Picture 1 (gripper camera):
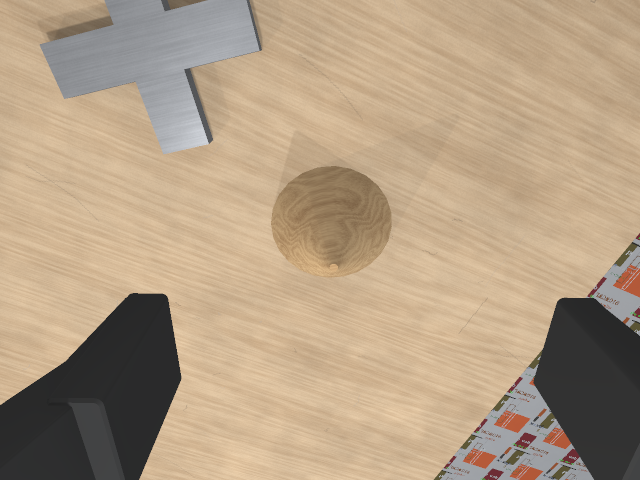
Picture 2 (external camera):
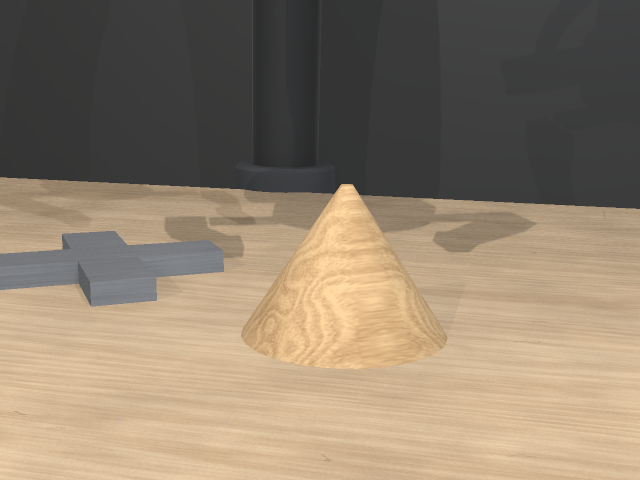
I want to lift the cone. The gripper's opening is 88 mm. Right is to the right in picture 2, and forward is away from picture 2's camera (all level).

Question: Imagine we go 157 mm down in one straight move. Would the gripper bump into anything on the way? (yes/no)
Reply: no
